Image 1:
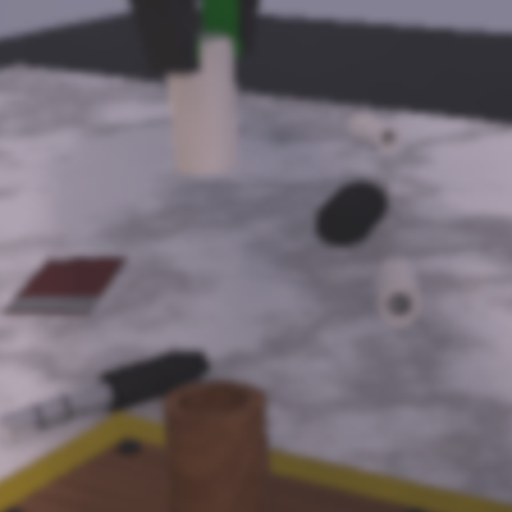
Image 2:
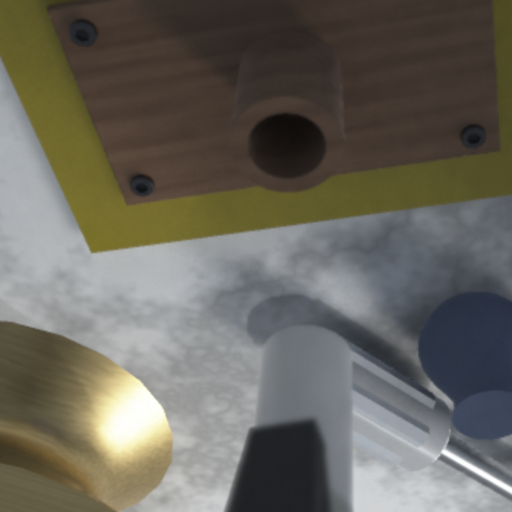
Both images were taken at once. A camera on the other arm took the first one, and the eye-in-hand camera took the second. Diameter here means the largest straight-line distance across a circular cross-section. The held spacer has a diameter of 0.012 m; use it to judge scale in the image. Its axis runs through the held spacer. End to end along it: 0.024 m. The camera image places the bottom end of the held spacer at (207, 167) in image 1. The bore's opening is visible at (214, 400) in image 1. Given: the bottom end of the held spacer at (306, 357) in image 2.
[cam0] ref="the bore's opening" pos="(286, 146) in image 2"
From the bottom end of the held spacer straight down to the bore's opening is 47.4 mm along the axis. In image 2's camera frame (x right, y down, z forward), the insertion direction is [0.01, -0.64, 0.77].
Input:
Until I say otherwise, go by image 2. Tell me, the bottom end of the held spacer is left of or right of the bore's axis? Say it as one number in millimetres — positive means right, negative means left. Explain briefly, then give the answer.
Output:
Tip at (306, 357), bore at (286, 146)
Gap along the axis ≈ 47.4 mm
Pushed straight in, it lands at (309, 154)
Its miss has a component of 22.2 px right
Scale that way ≈ 5.7 px/mm
Offset = 22.2 / 5.7 = 3.9 mm
Answer: +3.9
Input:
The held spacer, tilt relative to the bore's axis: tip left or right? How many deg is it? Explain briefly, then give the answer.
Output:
Tip at (306, 357)
10 mm back along its center line: (303, 417)
If it were straight, that would be at (305, 417)
The difference has a component of 2.0 px left
At about 8.05 px/mm, that's 2.0 / 8.05 = 0.2 mm
Its rear end leans asin(0.2 / 10) = 1° that way, so its tip points right
Answer: 1 deg right
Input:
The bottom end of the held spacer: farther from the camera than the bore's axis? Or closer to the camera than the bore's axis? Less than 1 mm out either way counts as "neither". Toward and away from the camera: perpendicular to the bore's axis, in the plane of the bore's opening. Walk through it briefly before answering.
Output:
Image 2: tip at (306, 357), bore at (286, 146)
Image 1: tip at (207, 167), bore at (214, 400)
Let g be the gap along the axis, d the offset away from image 2's camera, and s the offset to the right in image 2
s ≈ 3.9 mm
In image 2 it looks 27.7 mm out along the axis: 0.56 g + 0.83 d - 0.02 s = 27.7
In image 1 it looks 42.2 mm out along the axis: 0.92 g - 0.25 d - 0.3 s = 42.2
Solving: g = 47.5 mm, d = 1.4 mm
Answer: farther
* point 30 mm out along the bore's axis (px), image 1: (204, 251)
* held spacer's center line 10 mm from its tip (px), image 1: (203, 113)
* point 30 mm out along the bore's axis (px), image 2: (281, 261)
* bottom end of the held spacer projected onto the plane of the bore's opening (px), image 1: (222, 407)
